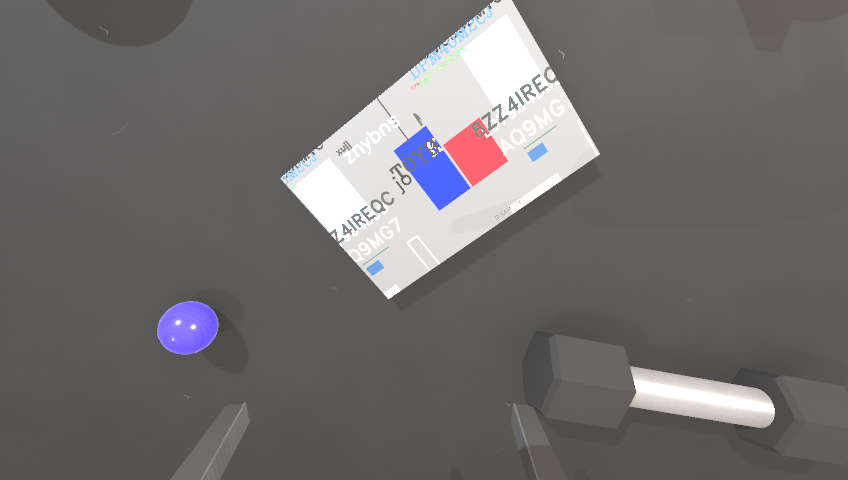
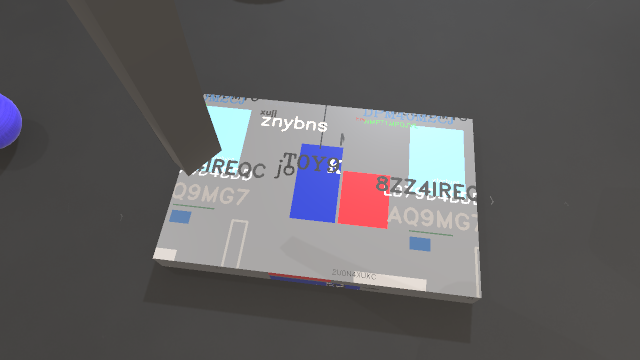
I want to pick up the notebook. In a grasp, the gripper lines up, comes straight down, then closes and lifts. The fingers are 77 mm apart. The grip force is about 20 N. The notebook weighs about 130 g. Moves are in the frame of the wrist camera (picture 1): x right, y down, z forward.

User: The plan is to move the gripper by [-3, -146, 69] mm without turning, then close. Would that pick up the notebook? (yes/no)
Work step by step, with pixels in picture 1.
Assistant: Open fingertips: [310, 37] and [472, 40]
Their height above the table: 9 mm
Way in: a finger hits the notebook at [475, 31].
Answer: no
